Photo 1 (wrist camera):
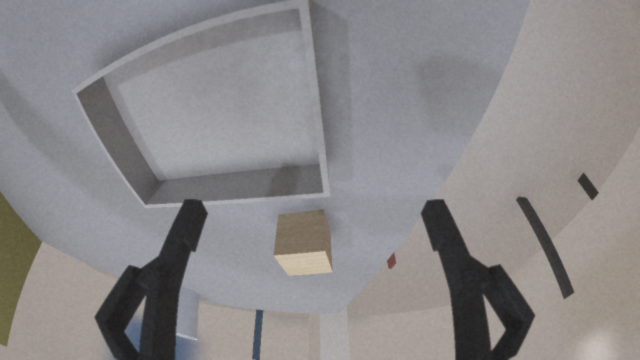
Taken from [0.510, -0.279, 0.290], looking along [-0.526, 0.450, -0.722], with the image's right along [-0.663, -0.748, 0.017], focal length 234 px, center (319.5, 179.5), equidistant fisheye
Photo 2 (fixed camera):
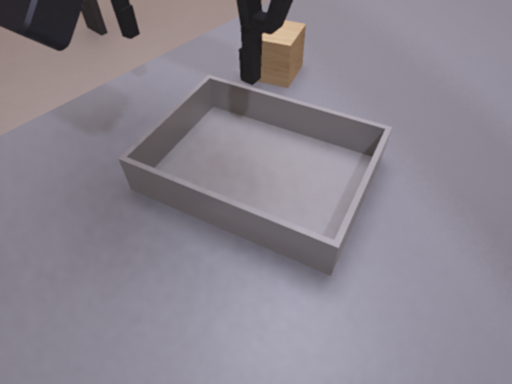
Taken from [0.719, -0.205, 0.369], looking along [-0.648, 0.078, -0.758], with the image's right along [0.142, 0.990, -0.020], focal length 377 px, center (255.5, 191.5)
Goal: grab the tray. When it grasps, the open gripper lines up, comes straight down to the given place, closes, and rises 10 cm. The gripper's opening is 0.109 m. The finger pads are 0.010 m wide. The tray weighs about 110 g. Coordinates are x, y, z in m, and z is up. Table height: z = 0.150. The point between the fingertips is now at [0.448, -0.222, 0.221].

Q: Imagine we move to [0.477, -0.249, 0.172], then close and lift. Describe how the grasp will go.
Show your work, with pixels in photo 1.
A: Open fingertips: [216, 91] and [412, 91]
Their height above the table: 0.022 m
Way in: clear.
The fingers overlap it by 0.012 m from their tips.
Width at the pads: 0.004 m
Once gripped, the pads press on it head-on.
Weight: about 110 g
Center of mass: [198, 118], 0.081 m horizontally from the middle of where it's gripped
The pads can hold that.
Answer: It's held firmly, and lifts cleanly.
